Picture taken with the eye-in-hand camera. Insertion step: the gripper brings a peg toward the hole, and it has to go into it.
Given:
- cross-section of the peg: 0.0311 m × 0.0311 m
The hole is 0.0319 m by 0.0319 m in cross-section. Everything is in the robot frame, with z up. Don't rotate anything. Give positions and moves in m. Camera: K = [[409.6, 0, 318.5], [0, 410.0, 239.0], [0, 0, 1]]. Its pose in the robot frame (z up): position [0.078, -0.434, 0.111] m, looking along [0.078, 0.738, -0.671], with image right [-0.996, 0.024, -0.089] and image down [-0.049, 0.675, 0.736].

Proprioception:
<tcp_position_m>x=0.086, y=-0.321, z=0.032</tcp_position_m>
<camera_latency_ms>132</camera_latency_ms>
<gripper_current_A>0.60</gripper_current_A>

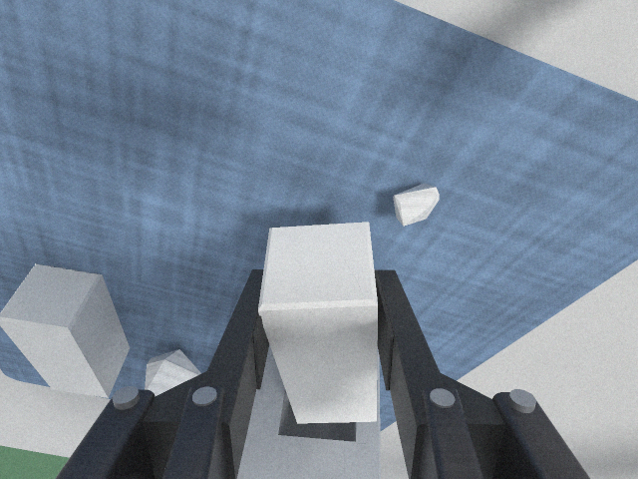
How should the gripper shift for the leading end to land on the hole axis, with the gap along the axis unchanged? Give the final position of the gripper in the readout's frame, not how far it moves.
x=0.093, y=-0.321, z=0.035
